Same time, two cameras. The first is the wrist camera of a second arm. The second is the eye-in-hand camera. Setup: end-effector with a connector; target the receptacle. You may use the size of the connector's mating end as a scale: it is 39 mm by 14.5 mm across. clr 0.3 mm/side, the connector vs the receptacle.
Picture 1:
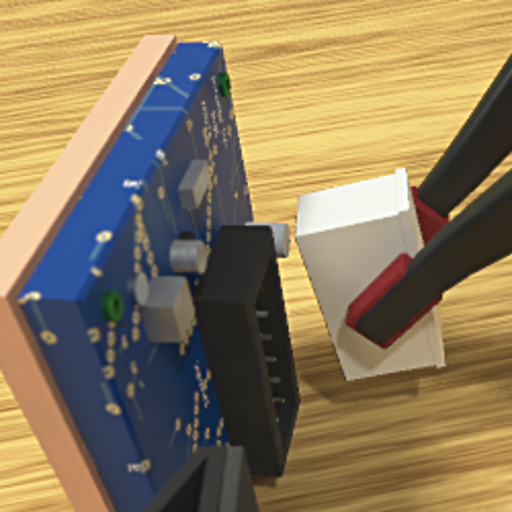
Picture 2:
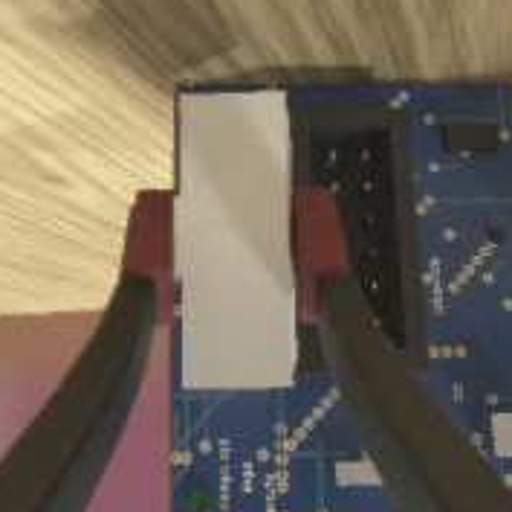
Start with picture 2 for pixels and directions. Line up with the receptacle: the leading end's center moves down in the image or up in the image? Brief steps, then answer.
Leading end at (249, 238), receptacle at (355, 233)
Gap along the axis ≈ 6.4 mm
Pushed straight in, it lands at (248, 245)
Its miss has a component of 12.9 px down in the image
Scale that way ≈ 5.68 px/mm
Offset = 12.9 / 5.68 = 2.3 mm
Answer: up

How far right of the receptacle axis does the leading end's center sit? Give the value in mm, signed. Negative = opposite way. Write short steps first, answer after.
Leading end at (249, 238), receptacle at (355, 233)
Gap along the axis ≈ 6.4 mm
Pushed straight in, it lands at (248, 245)
Its miss has a component of 107.5 px left
Scale that way ≈ 5.68 px/mm
Offset = 107.5 / 5.68 = 18.9 mm
Answer: -18.9

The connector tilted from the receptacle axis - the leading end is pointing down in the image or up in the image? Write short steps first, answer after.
Leading end at (249, 238)
20 mm back along its center line: (236, 236)
If it were straight, that would be at (253, 210)
The difference has a component of 25.4 px down in the image
At about 6.92 px/mm, that's 25.4 / 6.92 = 3.7 mm
Its tail end leans asin(3.7 / 20) = 11° that way, so its leading end points up in the image
Answer: up

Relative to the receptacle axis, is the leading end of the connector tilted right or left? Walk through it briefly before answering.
Leading end at (249, 238)
20 mm back along its center line: (236, 236)
If it were straight, that would be at (253, 210)
The difference has a component of 16.8 px left
At about 6.99 px/mm, that's 16.8 / 6.99 = 2.4 mm
Its tail end leans asin(2.4 / 20) = 7° that way, so its leading end points right
Answer: right
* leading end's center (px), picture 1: (322, 293)
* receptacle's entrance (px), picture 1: (278, 359)
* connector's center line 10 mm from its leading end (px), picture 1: (368, 284)
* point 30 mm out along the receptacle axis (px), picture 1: (427, 364)
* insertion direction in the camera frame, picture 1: [-0.99, -0.05, 0.13]
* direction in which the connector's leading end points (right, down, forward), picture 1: [-0.97, 0.16, 0.18]
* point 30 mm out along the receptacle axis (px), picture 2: (388, 190)
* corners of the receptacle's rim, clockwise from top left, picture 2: (308, 127), (389, 126), (406, 349), (318, 351)
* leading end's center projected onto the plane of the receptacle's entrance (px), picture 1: (293, 292)

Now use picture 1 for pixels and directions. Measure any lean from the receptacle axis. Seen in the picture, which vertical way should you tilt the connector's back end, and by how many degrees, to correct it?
Down, 13°

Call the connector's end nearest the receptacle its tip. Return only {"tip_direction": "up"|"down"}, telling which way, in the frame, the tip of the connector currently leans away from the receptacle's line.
{"tip_direction": "down"}

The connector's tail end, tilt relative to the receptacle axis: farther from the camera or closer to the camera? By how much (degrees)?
closer, 1 deg

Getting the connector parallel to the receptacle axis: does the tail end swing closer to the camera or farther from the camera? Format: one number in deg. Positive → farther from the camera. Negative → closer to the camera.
1
